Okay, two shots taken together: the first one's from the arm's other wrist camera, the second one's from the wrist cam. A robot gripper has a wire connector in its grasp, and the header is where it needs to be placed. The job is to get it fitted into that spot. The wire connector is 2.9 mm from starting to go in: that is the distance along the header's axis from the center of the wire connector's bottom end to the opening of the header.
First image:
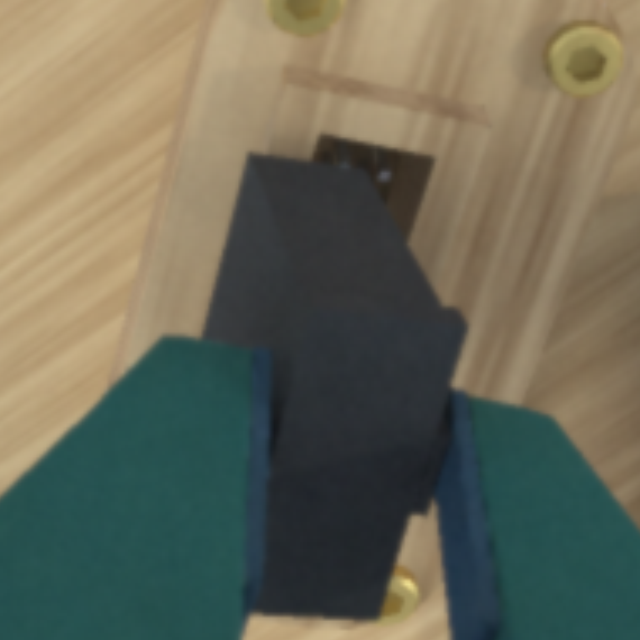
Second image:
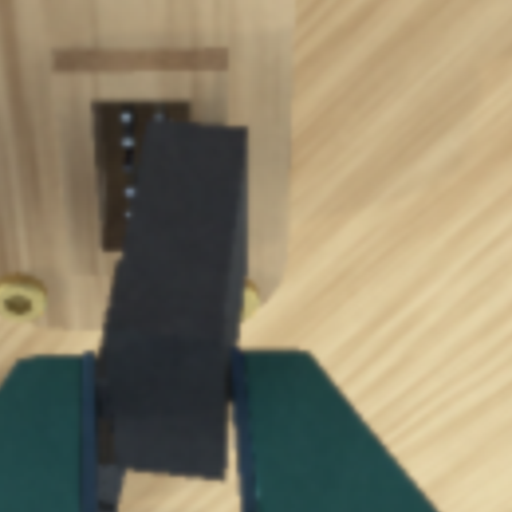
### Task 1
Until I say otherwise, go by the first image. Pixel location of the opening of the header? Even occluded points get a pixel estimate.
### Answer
[344, 252]
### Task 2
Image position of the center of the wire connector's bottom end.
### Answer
[275, 274]
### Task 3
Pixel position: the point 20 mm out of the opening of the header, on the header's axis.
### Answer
[372, 436]
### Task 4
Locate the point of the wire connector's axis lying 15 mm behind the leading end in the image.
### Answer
[319, 394]
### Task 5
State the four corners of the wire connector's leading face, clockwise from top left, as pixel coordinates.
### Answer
[247, 150], [364, 167], [302, 390], [189, 379]
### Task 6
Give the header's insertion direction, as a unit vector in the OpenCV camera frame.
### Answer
[-0.08, -0.38, 0.92]
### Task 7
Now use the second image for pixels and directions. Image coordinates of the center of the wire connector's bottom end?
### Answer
[200, 191]
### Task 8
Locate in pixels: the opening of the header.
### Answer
[144, 178]
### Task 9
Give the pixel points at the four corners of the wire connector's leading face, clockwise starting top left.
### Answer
[148, 117], [249, 124], [248, 260], [156, 252]
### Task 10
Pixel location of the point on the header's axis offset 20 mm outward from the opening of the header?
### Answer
[137, 345]
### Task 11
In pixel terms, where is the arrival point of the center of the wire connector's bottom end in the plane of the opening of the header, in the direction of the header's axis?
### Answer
[200, 169]
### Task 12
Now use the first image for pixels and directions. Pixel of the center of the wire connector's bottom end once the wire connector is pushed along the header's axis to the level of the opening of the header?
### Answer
[274, 252]
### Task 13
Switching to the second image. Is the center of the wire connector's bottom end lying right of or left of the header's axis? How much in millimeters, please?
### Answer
5.0 mm right
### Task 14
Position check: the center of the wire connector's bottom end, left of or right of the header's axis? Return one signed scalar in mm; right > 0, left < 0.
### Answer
5.0
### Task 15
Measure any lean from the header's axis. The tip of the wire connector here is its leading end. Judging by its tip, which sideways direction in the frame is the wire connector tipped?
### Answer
Right
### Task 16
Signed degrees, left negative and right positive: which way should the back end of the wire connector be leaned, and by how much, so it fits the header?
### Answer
+6°
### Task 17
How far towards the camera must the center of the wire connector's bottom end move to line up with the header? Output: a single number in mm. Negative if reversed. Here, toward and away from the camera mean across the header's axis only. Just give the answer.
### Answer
-1.3
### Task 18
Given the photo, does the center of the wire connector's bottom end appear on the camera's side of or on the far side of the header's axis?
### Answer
Camera's side
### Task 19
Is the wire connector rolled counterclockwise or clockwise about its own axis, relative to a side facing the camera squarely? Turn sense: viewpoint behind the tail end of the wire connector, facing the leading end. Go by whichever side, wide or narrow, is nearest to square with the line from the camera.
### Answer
Counterclockwise
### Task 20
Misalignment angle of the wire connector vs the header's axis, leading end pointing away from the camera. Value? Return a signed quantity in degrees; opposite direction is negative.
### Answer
-7
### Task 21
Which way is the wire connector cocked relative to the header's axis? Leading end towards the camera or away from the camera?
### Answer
Towards
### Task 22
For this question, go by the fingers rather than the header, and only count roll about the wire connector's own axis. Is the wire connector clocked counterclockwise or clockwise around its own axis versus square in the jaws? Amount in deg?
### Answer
1 degree counterclockwise
